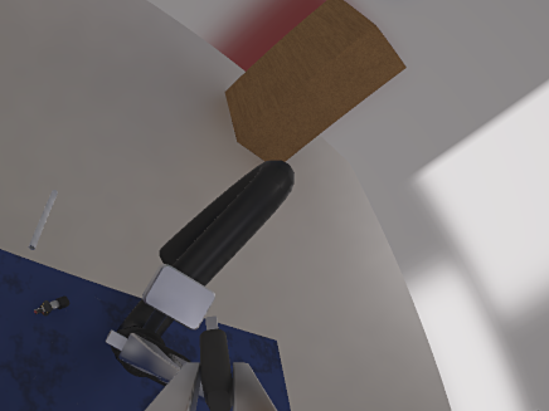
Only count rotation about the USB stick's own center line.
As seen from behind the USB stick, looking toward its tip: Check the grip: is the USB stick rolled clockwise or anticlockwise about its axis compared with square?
Anticlockwise

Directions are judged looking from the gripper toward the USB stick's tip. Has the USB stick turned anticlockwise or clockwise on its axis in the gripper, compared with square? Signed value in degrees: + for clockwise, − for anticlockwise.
-5
